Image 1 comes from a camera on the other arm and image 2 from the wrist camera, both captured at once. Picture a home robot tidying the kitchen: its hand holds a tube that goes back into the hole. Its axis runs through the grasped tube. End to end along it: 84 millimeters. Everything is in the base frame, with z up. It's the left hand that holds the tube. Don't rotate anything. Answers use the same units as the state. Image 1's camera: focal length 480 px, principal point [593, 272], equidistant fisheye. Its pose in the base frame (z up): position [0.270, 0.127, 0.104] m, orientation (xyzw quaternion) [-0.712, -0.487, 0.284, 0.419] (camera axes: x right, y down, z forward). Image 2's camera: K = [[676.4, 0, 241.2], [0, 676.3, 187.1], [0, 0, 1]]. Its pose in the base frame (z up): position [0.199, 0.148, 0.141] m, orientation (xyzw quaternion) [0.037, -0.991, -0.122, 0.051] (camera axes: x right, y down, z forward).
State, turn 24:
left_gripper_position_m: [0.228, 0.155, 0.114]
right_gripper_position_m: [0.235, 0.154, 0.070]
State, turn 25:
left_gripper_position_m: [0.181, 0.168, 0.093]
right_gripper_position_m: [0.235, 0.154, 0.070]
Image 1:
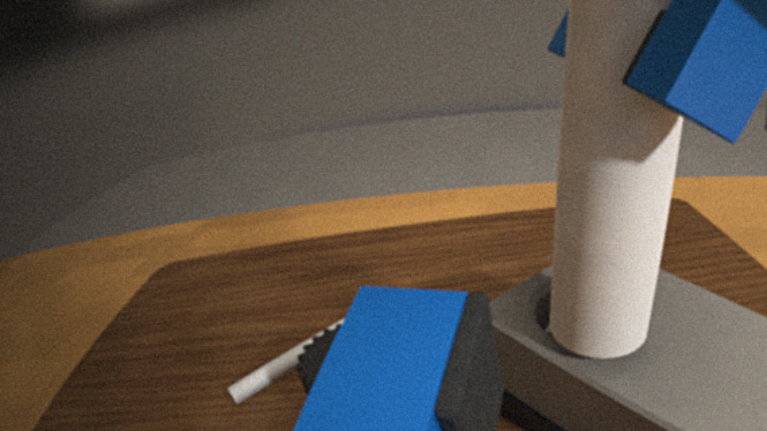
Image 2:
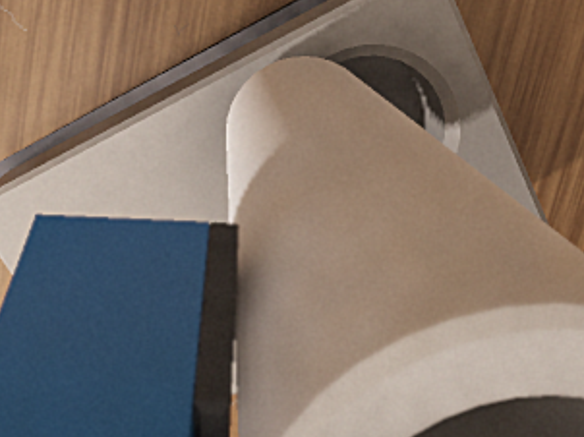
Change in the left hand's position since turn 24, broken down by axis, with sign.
[-0.047, 0.013, -0.021]
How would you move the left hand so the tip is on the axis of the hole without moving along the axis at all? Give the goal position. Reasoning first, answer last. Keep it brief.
Now at [0.181, 0.168, 0.093]
Move by [-0.012, 0.000, 0.001]
x: 0.181 - 0.012 = 0.169
y: 0.168 + 0.000 = 0.168
z: 0.093 + 0.001 = 0.094
=> [0.169, 0.168, 0.094]
